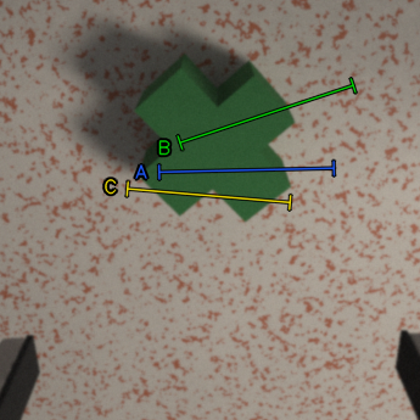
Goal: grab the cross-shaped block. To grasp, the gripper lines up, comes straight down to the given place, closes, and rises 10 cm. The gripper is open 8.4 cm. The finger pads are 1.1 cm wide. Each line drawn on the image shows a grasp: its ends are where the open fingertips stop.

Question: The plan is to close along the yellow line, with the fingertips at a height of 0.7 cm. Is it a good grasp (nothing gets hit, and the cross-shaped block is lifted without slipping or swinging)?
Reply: No.
